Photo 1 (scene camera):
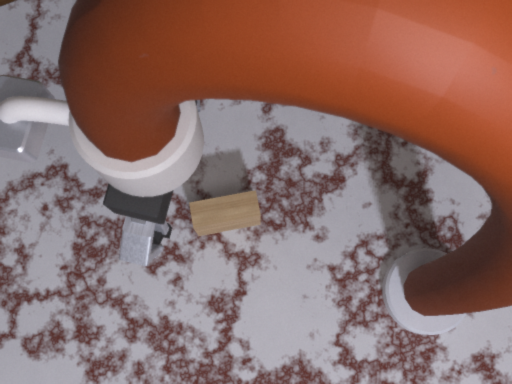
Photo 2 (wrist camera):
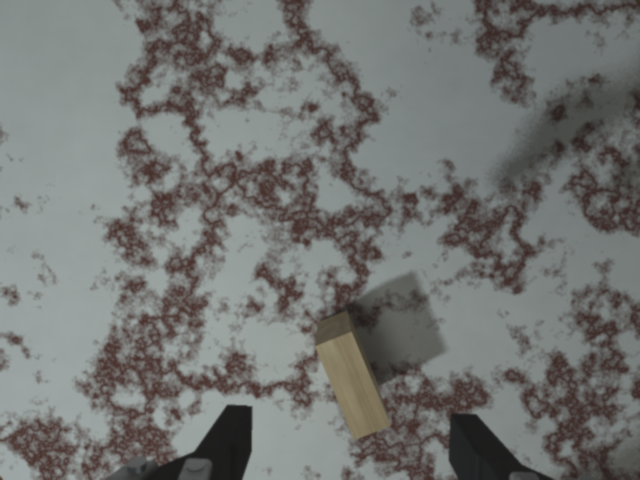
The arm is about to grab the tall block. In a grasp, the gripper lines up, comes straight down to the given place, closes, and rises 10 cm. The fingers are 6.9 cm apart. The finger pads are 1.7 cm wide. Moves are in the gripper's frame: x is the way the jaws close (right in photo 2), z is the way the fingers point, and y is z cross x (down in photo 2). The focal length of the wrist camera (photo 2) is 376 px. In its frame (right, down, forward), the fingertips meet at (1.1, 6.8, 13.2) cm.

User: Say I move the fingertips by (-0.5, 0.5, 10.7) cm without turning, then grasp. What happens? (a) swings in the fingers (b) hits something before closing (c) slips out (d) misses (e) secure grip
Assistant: d
